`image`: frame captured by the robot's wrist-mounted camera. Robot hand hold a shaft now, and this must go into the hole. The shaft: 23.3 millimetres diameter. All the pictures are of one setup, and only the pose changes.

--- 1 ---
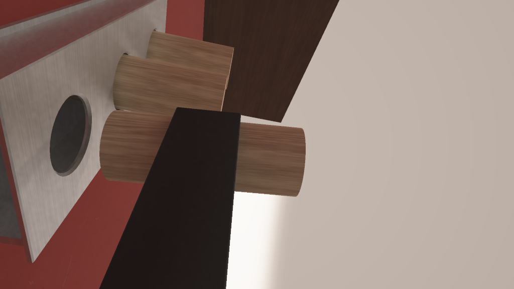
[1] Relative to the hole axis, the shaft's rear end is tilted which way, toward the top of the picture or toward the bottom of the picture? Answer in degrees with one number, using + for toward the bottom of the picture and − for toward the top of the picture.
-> -4.9

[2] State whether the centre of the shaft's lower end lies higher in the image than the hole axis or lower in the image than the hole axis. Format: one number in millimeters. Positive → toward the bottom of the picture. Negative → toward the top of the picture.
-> 1

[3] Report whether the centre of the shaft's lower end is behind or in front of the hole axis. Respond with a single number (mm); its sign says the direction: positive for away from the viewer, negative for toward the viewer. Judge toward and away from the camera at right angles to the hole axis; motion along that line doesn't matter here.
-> 6

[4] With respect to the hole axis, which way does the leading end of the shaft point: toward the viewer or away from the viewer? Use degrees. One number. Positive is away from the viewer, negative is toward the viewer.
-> 3.1
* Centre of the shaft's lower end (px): [114, 145]
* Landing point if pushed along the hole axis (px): [80, 139]
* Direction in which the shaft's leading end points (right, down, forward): [-0.99, -0.09, -0.04]

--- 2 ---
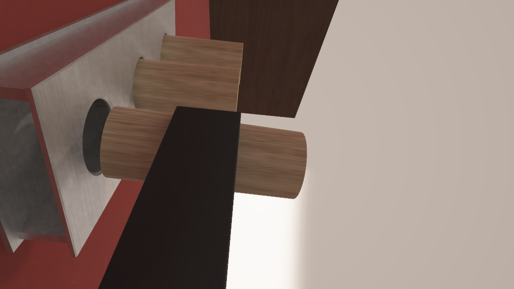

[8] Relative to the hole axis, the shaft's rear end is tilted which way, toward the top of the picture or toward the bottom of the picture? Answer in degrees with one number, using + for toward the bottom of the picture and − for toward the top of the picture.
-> 2.1

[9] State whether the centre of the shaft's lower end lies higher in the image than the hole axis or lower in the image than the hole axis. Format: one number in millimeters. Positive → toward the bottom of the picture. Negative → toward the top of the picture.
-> 1

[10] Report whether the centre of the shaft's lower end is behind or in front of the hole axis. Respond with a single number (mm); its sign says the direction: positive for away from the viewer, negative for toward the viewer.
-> -2

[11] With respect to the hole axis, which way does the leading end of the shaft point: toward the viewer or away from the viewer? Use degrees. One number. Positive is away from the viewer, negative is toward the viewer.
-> -4.5
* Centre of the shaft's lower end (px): [113, 141]
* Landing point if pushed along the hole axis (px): [98, 140]
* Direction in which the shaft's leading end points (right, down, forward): [-0.98, -0.13, -0.12]

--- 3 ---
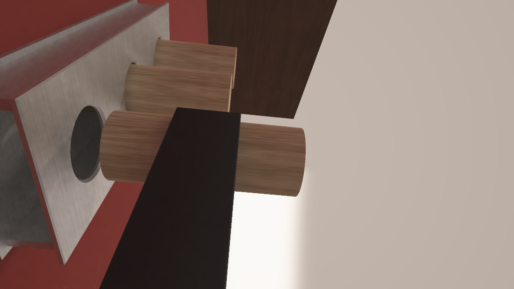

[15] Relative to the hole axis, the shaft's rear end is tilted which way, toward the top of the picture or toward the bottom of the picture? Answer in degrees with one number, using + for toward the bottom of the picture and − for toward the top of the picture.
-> 0.0

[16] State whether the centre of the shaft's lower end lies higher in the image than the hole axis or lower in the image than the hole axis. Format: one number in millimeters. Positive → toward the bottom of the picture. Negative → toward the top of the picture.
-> 0

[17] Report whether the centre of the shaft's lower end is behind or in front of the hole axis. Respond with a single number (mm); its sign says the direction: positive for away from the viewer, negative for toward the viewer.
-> 0

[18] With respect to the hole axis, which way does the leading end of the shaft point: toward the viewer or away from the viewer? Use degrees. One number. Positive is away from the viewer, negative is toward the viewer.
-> 0.0
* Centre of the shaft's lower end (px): [114, 145]
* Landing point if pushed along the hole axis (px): [91, 143]
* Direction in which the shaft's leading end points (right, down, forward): [-0.99, -0.09, -0.04]

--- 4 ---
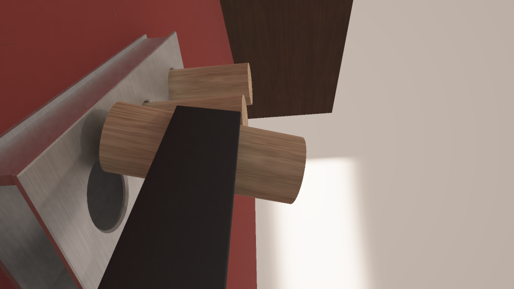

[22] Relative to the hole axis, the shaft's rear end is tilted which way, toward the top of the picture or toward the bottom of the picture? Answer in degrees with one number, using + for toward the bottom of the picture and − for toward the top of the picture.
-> 14.1

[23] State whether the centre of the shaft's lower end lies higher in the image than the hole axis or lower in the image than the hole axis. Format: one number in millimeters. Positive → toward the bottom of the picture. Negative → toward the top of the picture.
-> -18

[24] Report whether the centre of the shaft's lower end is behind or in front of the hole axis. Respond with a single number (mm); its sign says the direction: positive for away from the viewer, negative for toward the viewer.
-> -3

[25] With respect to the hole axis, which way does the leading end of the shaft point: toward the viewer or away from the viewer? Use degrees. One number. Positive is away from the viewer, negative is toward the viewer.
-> -11.2
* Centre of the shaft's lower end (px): [114, 136]
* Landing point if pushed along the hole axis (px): [103, 137]
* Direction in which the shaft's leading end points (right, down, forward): [-0.98, -0.19, -0.09]

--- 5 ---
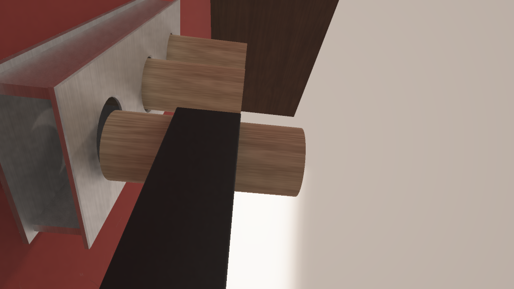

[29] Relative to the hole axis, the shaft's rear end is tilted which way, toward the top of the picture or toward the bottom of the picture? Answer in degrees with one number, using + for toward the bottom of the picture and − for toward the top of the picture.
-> -0.5

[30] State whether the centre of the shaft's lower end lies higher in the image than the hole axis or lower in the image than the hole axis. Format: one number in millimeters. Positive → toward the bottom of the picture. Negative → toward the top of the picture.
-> 4

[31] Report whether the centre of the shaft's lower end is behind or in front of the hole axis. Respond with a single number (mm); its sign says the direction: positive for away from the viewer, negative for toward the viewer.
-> -3

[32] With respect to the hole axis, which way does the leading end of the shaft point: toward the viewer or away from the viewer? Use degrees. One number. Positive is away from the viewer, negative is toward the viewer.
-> 0.4
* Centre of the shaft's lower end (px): [114, 145]
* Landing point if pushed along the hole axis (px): [108, 144]
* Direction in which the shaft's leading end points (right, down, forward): [-0.99, -0.09, -0.04]

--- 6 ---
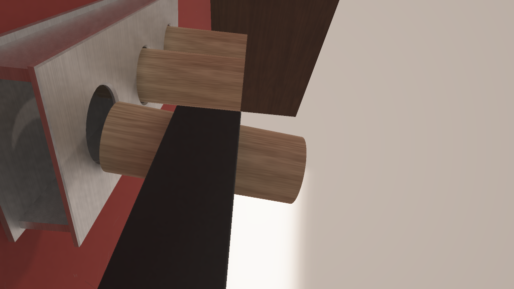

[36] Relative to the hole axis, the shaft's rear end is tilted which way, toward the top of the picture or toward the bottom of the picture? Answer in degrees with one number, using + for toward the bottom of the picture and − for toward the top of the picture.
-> 5.3

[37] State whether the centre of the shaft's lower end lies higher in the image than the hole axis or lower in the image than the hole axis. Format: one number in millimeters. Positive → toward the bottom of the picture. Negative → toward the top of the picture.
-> 4

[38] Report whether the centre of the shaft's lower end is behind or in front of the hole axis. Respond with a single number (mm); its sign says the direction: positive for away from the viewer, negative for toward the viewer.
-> 1

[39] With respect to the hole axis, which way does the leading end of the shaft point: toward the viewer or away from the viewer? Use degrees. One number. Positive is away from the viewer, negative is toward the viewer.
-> -3.4
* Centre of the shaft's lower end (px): [113, 136]
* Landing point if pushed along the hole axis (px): [105, 135]
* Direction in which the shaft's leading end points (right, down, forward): [-0.98, -0.19, -0.10]

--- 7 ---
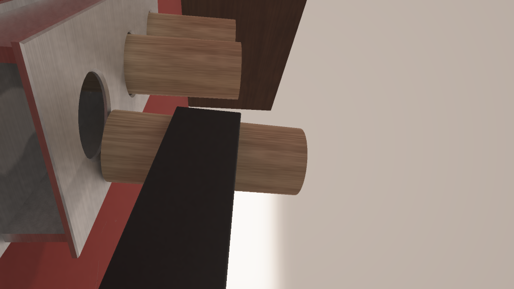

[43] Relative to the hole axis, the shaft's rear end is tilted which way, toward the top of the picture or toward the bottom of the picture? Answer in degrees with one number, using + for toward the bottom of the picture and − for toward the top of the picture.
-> 3.3

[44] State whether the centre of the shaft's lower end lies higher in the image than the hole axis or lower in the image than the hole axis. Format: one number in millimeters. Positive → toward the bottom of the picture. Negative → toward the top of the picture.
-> 9

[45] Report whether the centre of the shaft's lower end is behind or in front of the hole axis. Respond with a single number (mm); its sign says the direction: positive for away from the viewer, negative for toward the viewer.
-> 13

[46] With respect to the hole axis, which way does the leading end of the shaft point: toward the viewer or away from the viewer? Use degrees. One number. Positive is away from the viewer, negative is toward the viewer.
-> -1.0
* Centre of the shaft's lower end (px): [112, 145]
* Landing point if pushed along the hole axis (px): [109, 145]
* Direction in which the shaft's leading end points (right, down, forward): [-0.99, -0.09, -0.14]

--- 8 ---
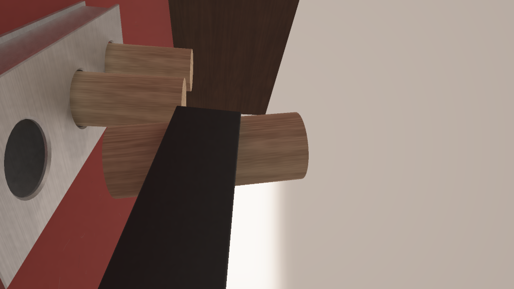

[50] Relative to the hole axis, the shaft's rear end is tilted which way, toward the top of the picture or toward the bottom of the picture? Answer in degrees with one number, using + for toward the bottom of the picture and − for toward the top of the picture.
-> -7.5

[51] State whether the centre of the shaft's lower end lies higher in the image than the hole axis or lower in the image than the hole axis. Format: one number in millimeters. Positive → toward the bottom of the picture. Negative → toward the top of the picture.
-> 0

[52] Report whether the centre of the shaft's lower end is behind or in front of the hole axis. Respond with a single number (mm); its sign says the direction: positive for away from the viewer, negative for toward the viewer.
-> 0

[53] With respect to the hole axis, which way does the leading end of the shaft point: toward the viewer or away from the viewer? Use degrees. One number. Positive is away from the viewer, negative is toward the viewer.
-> -0.8
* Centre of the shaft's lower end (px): [113, 162]
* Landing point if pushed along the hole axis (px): [31, 159]
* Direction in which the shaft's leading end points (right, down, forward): [-0.99, 0.09, -0.14]
